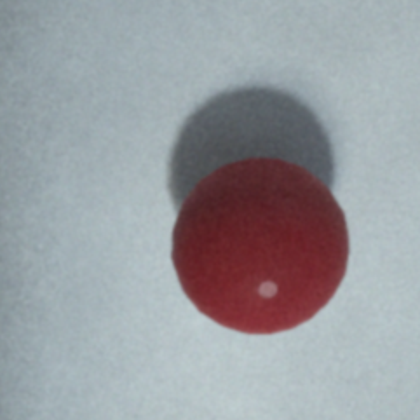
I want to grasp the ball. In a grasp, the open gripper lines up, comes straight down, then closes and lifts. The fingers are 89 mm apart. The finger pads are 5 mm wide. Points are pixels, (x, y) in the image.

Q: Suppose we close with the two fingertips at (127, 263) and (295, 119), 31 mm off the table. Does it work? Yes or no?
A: No
